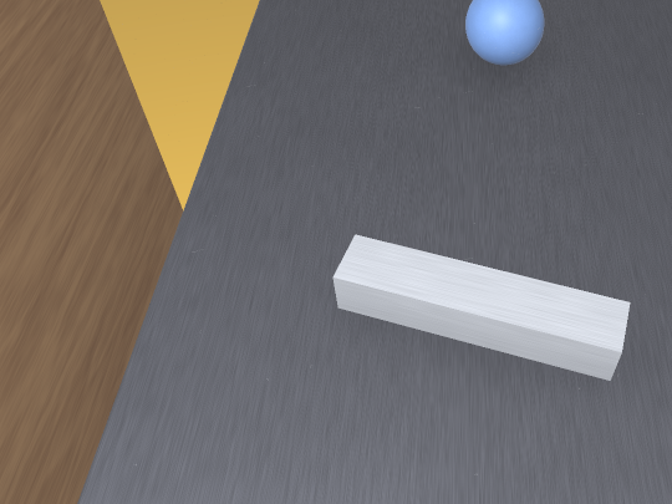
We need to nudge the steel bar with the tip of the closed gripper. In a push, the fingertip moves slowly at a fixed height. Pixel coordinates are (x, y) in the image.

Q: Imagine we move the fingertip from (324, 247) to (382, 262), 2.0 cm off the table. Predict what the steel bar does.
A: It slides along with almost no turn.
